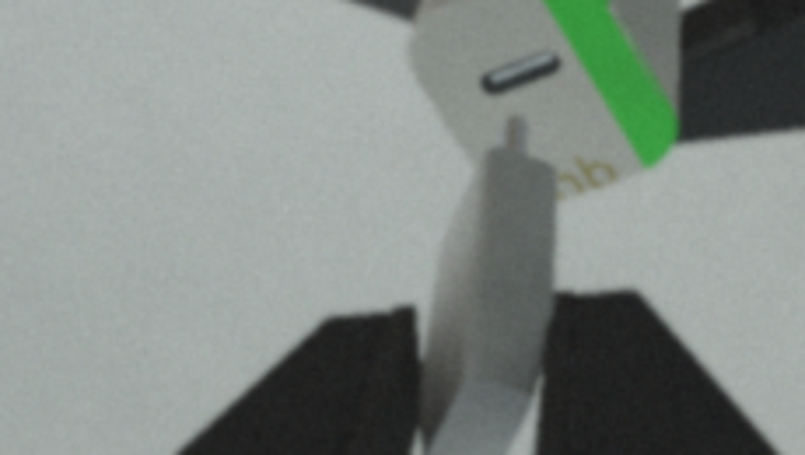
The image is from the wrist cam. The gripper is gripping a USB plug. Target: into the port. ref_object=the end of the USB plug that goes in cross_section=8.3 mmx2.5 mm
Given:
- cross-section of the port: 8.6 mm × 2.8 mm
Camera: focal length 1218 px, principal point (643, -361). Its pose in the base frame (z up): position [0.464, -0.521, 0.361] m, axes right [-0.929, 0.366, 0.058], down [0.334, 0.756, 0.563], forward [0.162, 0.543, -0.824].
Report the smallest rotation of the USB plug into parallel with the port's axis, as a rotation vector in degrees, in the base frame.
[-1, 6, 2]
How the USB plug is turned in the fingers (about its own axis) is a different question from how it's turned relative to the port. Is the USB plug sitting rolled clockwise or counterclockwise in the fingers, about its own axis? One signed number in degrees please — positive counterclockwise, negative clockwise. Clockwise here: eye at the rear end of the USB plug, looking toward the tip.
-28
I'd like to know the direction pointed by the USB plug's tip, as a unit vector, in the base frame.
[0.10, 0.29, -0.95]
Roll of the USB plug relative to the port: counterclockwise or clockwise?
Counterclockwise
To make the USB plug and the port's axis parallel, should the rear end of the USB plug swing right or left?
Left
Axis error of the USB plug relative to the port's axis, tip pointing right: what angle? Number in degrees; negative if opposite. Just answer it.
-4
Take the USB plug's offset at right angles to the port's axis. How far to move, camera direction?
2.1 mm toward the camera.
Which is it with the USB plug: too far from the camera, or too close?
Too far from the camera, 2.1 mm.
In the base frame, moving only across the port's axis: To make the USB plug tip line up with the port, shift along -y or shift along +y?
-y
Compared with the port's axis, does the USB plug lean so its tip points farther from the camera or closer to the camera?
Farther
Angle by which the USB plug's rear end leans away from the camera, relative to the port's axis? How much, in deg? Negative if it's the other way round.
-4
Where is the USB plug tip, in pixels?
(504, 150)
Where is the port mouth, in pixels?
(520, 73)
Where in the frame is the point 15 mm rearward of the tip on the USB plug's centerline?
(492, 280)
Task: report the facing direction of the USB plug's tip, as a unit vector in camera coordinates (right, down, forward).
[-0.04, -0.28, 0.96]
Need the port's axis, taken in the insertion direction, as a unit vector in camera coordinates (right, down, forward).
[0.05, -0.33, 0.94]
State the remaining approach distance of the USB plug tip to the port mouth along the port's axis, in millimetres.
7.9 mm
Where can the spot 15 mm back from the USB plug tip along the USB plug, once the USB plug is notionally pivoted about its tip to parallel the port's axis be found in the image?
(475, 288)
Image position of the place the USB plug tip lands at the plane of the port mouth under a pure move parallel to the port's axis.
(517, 91)
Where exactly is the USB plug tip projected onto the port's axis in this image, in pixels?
(507, 132)
